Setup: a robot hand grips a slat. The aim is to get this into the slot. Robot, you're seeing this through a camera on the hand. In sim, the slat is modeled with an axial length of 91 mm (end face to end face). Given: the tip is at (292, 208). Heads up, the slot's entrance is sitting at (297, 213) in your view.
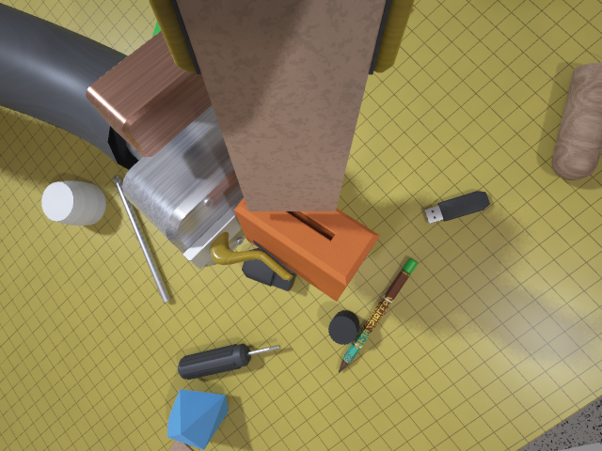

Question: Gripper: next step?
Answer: Twist the slat 35° clockwise, as seen from its rear end. Shift the slat 2.1 mm right. Then push it straight in.

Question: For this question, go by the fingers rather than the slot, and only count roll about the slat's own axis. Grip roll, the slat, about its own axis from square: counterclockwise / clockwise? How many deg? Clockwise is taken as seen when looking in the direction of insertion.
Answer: 0°
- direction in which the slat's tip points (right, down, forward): [0.00, 0.34, 0.94]
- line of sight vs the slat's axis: 23°
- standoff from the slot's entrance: 6.1 mm
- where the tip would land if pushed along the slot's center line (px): (292, 214)
